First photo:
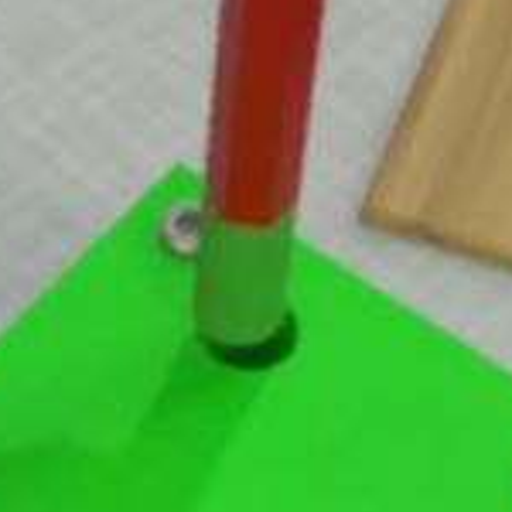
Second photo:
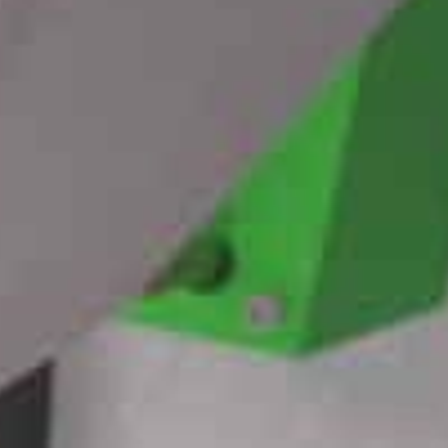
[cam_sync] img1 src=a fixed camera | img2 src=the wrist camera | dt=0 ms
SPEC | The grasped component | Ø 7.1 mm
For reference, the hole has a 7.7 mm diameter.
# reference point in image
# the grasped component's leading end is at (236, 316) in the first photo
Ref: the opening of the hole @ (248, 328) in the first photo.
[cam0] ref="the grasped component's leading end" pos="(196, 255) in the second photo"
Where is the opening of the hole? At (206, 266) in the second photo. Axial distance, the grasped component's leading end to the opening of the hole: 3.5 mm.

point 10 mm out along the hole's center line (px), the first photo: (260, 249)
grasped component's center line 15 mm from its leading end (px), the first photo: (251, 188)
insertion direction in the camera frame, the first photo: [0.02, 0.53, 0.84]
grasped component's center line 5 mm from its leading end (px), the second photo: (177, 260)
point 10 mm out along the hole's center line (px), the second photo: (167, 276)
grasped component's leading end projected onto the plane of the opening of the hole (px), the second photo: (209, 251)
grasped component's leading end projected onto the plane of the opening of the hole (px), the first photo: (233, 343)
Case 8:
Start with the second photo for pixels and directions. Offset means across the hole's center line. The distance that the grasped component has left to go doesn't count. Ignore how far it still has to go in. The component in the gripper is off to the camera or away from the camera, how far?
To the camera, 0.8 mm.
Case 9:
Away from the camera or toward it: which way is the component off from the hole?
toward
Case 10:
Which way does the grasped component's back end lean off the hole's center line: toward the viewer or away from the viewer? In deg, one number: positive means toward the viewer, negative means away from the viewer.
1
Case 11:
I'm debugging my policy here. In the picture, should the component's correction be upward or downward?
Downward
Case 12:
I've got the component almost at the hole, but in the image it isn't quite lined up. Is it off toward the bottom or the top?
top
